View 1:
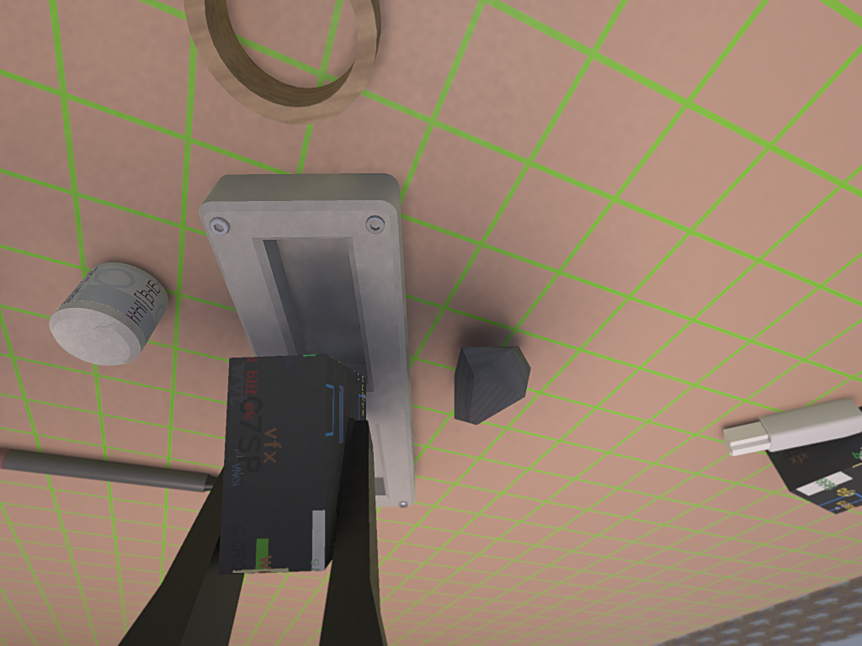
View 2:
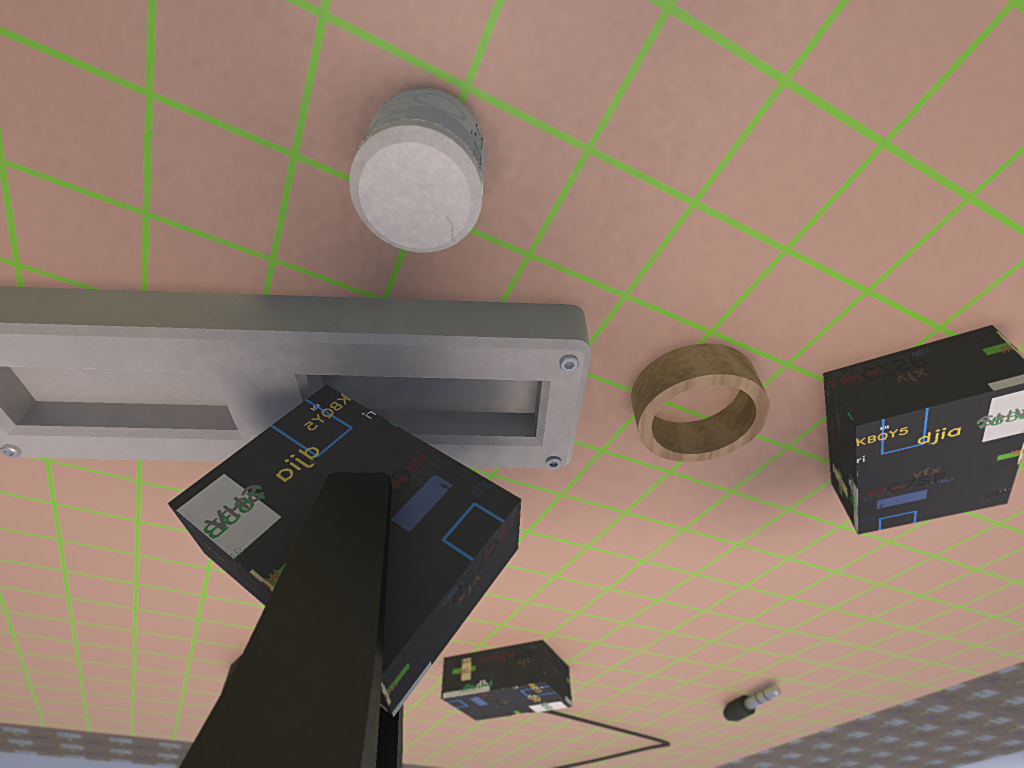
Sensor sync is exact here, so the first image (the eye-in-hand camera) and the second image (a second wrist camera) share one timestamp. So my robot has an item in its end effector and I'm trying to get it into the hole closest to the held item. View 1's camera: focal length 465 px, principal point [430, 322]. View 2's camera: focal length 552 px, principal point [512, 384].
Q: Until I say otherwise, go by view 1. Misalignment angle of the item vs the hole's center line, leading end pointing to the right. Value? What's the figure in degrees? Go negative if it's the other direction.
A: -12
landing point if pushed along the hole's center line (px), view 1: [322, 326]
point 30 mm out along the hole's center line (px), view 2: [413, 508]
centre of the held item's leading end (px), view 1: [312, 369]
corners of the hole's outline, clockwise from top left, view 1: [260, 243], [345, 243], [368, 388], [305, 389]
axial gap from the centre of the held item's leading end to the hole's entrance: 17 mm
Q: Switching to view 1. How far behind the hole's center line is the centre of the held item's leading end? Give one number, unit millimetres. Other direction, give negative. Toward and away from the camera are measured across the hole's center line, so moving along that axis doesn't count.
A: 0
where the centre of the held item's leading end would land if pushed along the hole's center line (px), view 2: [426, 413]
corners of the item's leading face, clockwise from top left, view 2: [326, 384], [521, 498], [518, 548], [342, 437]
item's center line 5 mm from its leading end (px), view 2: [405, 477]
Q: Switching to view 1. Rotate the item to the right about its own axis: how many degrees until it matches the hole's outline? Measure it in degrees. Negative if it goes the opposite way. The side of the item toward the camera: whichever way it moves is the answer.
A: 1
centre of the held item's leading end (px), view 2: [419, 463]
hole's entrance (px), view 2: [426, 412]
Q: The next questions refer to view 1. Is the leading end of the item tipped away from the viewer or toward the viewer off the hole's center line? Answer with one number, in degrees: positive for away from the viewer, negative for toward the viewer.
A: -33
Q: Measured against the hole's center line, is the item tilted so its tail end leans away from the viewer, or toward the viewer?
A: away
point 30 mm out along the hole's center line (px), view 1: [304, 407]
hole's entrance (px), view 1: [322, 326]
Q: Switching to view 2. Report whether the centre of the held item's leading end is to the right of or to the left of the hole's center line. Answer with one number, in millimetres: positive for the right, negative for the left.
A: 0
